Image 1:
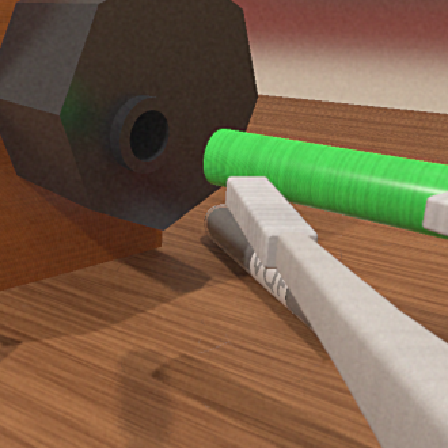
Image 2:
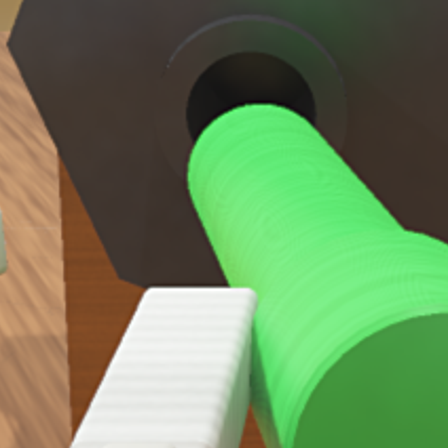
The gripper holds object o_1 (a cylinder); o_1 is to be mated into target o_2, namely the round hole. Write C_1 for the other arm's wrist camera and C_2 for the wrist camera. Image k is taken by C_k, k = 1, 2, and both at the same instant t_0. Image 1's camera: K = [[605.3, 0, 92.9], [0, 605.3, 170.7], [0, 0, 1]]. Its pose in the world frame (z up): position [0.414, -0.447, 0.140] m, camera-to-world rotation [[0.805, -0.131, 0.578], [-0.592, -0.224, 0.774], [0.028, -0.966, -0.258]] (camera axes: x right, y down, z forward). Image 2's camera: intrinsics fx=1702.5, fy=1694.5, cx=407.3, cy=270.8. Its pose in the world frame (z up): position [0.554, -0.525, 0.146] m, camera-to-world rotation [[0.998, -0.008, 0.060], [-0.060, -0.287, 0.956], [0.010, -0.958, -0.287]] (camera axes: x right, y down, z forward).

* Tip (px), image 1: [219, 156]
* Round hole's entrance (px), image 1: [149, 135]
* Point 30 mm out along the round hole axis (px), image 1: [217, 154]
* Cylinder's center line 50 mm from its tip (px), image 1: [397, 192]
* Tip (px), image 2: [259, 175]
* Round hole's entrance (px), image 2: [251, 115]
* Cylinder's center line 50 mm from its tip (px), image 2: [336, 294]
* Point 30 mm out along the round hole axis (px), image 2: [244, 166]
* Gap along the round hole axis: 29 mm
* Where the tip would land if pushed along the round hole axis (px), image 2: [265, 124]
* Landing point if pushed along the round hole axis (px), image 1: [153, 138]
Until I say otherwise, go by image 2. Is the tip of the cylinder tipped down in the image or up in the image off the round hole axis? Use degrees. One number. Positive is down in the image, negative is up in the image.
1
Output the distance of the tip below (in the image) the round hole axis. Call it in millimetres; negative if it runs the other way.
1
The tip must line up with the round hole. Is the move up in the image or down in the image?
Up
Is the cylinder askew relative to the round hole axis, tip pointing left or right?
Left
